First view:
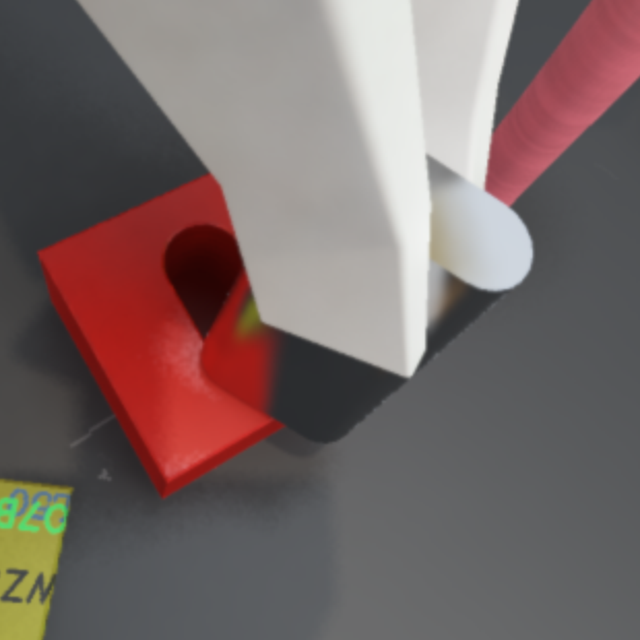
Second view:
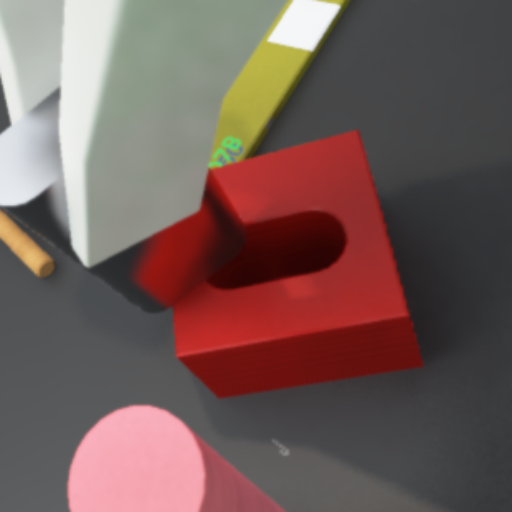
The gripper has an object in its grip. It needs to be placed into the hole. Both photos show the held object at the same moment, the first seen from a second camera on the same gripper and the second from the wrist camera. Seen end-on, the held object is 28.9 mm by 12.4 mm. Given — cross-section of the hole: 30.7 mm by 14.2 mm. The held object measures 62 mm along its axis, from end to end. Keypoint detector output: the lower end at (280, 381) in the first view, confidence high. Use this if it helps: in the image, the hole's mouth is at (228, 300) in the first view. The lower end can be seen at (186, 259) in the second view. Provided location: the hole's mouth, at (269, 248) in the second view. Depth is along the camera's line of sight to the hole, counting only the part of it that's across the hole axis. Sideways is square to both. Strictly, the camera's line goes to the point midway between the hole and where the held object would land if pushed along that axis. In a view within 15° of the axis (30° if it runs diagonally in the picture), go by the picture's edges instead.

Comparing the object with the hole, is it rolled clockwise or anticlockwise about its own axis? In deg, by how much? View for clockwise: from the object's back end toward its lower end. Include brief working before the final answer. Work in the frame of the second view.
Across its lower end, its midline runs from (133, 301) to (239, 217)
Matched to the hole, that would run from (123, 272) to (252, 246)
So it's rolled about 28° anticlockwise
So: Anticlockwise, 28°
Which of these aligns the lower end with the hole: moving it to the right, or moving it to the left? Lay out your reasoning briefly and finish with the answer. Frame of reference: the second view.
Lower end at (186, 259), hole at (269, 248)
Gap along the axis ≈ 2.7 mm
Pushed straight in, it lands at (190, 265)
Its miss has a component of 74.9 px to the left
Scale that way ≈ 4.78 px/mm
Offset = 74.9 / 4.78 = 15.7 mm
So: Right
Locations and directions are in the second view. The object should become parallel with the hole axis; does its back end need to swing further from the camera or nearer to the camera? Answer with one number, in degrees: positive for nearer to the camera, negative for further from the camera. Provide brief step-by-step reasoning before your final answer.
If it were straight, the object would be seen about 33° from end-on
It's seen about 24° from end-on
Its back end leans 33 - 24 = 9° nearer to the camera, so its lower end points further from the camera
So: -9
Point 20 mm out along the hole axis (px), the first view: (240, 262)
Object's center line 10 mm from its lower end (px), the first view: (296, 361)
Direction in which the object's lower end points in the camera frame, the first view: [-0.34, 0.43, 0.83]
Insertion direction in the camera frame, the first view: [-0.24, 0.33, 0.91]
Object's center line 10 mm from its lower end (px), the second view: (172, 244)
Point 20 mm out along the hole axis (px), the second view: (241, 200)
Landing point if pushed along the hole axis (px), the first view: (277, 385)
